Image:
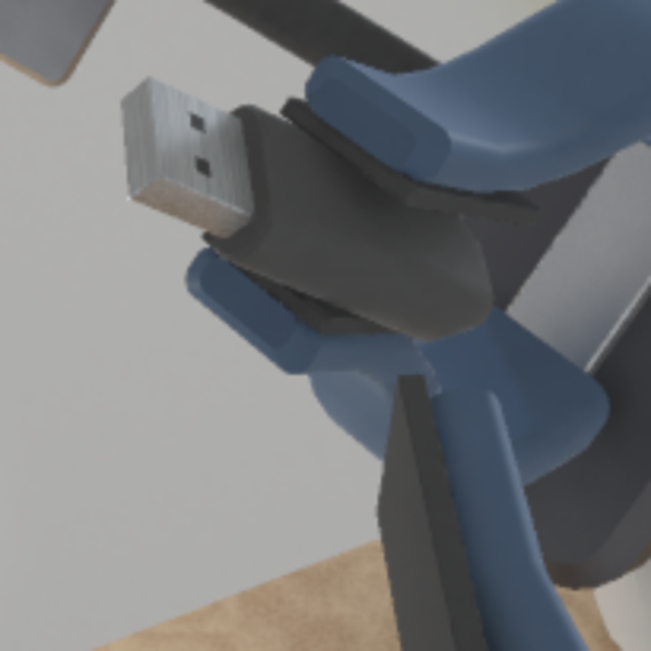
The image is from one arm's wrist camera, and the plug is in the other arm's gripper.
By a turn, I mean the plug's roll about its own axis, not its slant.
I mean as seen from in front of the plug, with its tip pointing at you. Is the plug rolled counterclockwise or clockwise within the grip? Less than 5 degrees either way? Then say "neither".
Clockwise
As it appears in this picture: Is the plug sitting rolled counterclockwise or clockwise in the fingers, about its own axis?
Clockwise
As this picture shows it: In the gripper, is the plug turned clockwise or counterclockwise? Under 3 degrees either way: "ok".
Clockwise
